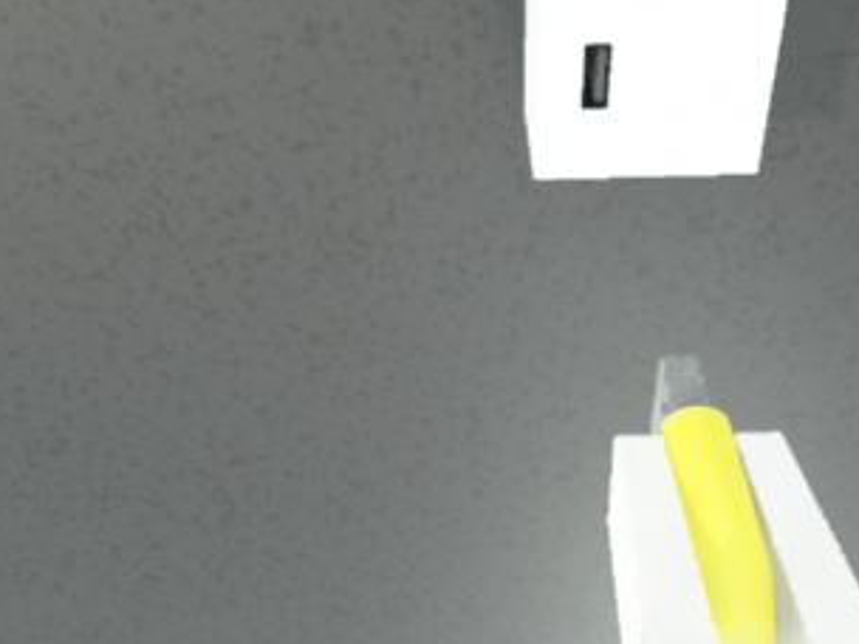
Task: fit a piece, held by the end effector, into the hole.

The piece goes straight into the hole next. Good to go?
Yes. It's lined up and straight, so push it straight in.
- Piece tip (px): x=673, y=393
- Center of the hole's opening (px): x=596, y=77
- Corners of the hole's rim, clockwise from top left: x=584, y=43, x=612, y=43, x=607, y=109, x=580, y=109
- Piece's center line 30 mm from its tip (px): x=716, y=577
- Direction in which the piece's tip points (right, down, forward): [-0.01, -0.67, 0.74]
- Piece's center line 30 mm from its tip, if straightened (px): x=717, y=577
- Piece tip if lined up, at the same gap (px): x=673, y=394
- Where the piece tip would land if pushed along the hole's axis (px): x=595, y=76
